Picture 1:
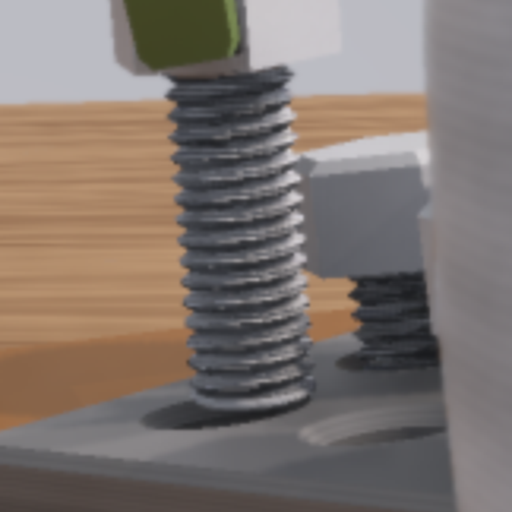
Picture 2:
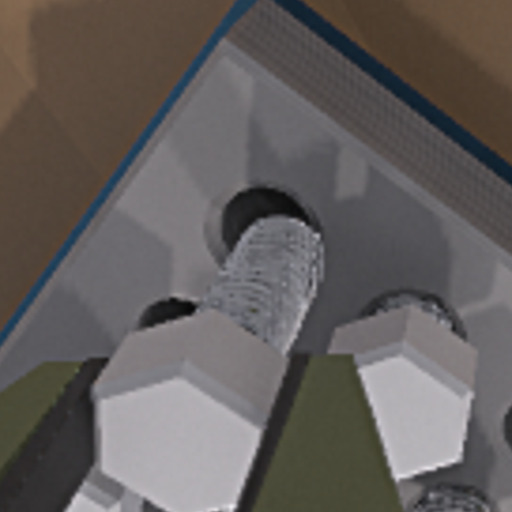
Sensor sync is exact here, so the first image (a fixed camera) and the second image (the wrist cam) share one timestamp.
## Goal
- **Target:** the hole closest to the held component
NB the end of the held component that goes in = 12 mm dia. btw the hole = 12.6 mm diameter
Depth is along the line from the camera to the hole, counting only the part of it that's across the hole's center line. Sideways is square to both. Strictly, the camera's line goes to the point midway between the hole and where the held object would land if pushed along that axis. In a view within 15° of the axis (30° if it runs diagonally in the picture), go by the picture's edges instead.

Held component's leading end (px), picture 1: (253, 395)
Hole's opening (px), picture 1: (224, 410)
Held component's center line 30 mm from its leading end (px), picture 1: (228, 74)
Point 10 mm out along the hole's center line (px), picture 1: (210, 304)
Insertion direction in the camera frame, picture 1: [0.15, 0.97, 0.18]
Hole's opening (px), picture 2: (263, 235)
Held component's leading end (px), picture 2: (284, 253)
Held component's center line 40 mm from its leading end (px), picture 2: (187, 435)
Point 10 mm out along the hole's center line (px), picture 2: (245, 267)
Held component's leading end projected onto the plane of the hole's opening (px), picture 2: (285, 251)
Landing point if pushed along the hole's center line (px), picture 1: (254, 401)
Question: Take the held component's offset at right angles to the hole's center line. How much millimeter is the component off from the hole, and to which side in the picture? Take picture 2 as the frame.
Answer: 4 mm to the right
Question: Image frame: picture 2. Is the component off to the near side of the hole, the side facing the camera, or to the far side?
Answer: far
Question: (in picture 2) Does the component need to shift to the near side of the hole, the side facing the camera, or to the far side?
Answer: near
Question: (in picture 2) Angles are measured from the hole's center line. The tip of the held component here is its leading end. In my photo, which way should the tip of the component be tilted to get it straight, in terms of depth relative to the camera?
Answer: Away from the camera
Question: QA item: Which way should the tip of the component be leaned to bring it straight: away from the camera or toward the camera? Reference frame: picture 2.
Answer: The tip should be leaned 5° away from the camera.
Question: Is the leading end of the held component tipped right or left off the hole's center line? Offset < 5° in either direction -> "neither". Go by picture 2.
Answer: neither
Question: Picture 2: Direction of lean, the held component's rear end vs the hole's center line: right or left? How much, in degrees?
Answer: Left, 1°
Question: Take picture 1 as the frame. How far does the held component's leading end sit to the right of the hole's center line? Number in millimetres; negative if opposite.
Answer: 3
